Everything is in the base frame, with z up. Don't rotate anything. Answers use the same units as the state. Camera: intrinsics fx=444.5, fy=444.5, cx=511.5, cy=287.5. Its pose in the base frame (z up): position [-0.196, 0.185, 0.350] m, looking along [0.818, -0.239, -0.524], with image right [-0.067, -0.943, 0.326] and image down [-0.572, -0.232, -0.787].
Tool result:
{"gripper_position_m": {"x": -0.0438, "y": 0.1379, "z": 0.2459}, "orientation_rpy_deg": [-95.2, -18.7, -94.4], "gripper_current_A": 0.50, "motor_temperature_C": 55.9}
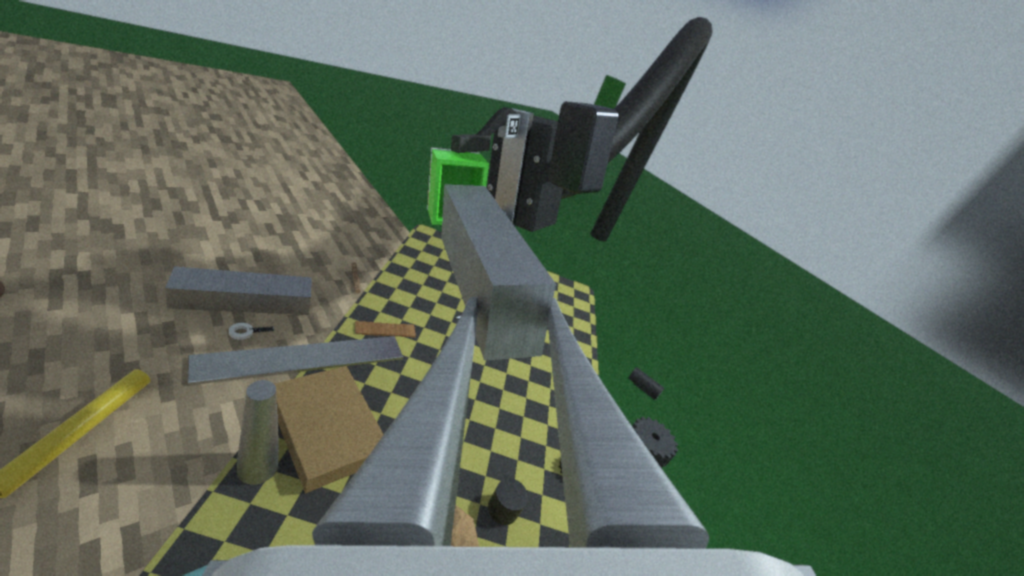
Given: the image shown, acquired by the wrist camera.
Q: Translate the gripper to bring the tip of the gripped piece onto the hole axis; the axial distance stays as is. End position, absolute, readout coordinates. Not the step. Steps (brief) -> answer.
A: Now at {"x": -0.0438, "y": 0.1379, "z": 0.2459}
Move by {"x": 0.0009, "y": 0.0016, "z": 0.0072}
x: -0.0438 + 0.0009 = -0.0429
y: 0.1379 + 0.0016 = 0.1395
z: 0.2459 + 0.0072 = 0.2531
Answer: {"x": -0.0429, "y": 0.1395, "z": 0.2531}
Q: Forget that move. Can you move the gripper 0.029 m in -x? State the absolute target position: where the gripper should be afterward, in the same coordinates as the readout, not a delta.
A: {"x": -0.0728, "y": 0.1379, "z": 0.2459}
